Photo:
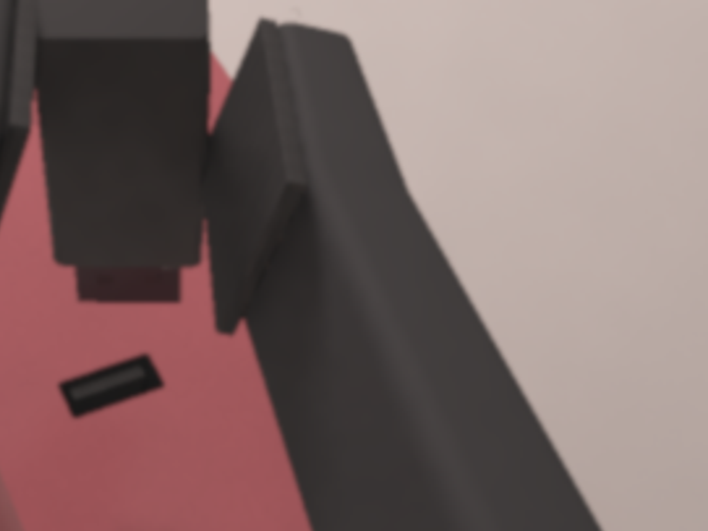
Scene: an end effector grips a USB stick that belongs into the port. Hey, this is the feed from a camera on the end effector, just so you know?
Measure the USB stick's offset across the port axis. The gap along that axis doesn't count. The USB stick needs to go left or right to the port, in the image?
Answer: Right
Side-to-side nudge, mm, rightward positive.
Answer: 1 mm
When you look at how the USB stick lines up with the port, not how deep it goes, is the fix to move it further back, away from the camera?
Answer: No
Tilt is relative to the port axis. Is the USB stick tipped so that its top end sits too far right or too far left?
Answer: left
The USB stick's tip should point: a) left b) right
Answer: a
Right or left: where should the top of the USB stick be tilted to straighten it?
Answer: right
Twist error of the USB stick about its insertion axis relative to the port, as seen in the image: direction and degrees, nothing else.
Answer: clockwise 26°
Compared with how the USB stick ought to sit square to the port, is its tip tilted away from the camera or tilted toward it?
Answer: Away from the camera
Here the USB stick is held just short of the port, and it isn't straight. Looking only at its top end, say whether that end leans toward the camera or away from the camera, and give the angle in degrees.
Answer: Toward the camera, 9°
